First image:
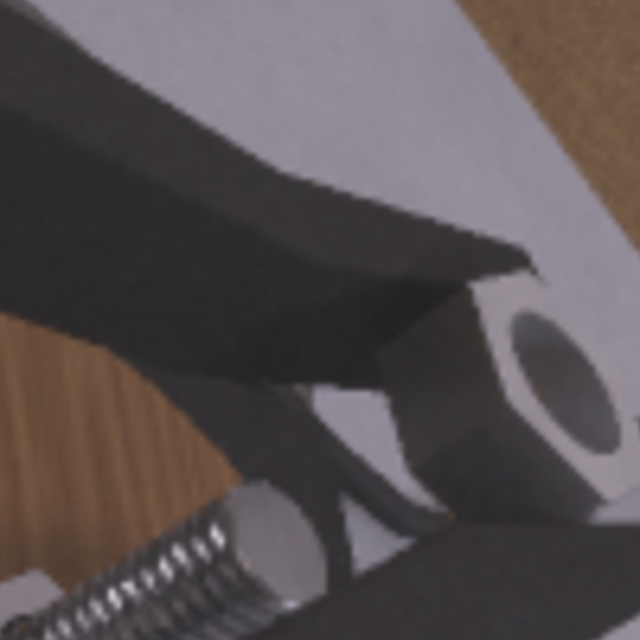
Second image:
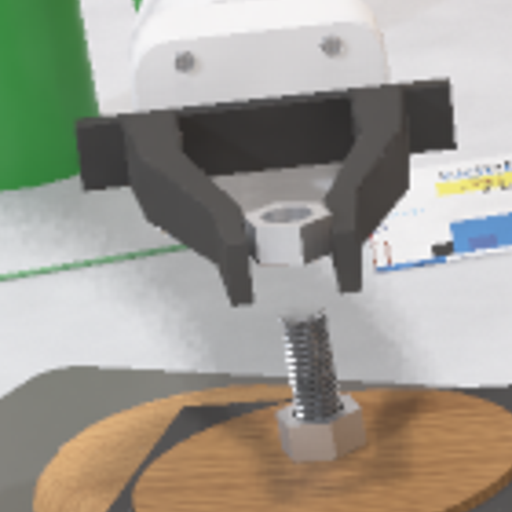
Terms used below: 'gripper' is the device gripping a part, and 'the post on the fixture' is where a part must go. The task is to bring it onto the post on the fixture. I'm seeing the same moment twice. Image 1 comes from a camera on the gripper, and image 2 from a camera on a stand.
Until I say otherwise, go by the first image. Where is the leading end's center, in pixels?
[467, 450]
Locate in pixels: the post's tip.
[280, 543]
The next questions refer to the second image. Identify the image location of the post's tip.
[301, 311]
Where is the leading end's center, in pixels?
[291, 253]
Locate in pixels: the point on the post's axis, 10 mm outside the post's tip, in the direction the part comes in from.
[294, 266]
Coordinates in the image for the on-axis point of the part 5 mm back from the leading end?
[288, 230]
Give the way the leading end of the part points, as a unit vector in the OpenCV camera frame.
[0.07, 0.95, 0.30]
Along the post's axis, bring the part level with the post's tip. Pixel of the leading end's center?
[301, 316]
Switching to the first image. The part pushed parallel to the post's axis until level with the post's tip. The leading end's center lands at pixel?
[311, 545]
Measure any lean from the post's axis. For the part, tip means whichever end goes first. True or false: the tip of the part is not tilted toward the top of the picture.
True
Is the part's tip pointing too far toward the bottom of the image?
Yes
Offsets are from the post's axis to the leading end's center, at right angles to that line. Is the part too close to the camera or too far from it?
Too far
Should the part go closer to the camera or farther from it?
Closer
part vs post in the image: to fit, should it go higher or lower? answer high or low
high
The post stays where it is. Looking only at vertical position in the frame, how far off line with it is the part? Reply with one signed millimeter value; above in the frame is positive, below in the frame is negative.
-1 mm
